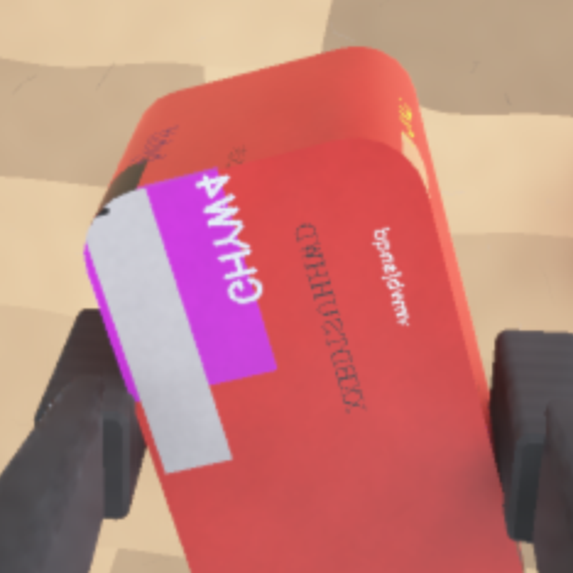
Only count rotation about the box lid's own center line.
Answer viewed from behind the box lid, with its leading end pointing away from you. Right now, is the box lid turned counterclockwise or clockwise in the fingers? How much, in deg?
Counterclockwise, 17 deg
